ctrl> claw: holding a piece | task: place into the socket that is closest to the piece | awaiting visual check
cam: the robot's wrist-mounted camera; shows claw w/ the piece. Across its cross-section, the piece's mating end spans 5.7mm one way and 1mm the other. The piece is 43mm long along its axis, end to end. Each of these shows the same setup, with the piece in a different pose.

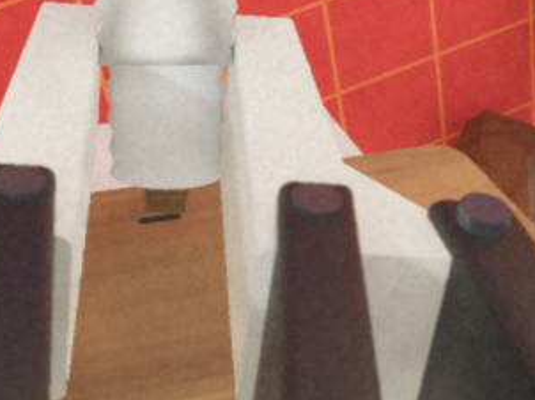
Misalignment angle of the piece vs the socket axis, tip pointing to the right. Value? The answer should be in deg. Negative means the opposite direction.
4

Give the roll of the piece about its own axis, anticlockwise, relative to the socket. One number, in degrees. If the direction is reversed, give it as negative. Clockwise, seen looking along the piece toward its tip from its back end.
-19

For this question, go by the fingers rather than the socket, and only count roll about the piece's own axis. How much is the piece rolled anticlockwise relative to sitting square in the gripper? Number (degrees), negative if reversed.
0

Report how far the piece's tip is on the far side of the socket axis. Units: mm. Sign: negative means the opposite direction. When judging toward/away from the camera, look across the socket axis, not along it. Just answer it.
-1.9

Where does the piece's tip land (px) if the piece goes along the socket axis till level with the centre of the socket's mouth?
(164, 228)

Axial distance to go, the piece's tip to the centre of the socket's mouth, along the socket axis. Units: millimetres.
2.8 mm

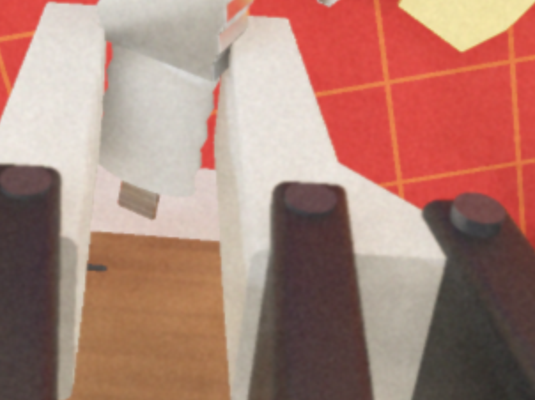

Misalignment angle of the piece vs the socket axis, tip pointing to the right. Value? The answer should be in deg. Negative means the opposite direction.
-4

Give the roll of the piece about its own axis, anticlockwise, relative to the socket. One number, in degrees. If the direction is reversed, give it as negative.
-26

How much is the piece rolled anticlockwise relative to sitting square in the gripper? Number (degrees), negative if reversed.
-26

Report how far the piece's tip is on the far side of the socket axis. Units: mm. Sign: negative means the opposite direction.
0.5

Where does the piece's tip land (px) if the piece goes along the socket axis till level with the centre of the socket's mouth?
(130, 268)

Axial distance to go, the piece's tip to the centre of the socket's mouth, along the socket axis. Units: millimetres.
9.7 mm

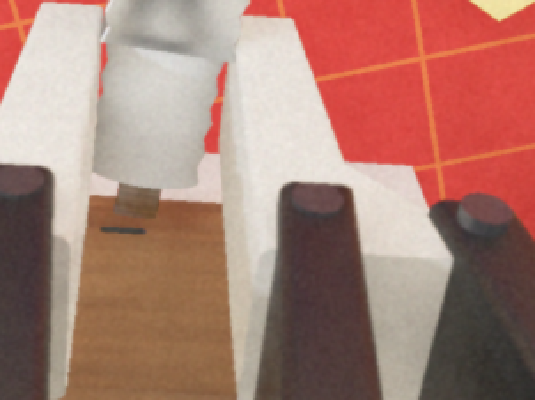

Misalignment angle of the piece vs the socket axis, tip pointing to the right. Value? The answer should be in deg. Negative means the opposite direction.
-6

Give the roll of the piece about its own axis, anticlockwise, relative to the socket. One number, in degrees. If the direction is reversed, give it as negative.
0

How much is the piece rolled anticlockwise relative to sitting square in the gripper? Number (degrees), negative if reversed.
0

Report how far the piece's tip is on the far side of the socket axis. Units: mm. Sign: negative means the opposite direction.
1.0

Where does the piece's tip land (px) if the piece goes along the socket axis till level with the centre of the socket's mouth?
(134, 226)

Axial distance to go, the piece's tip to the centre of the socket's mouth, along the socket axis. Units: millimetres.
1.7 mm
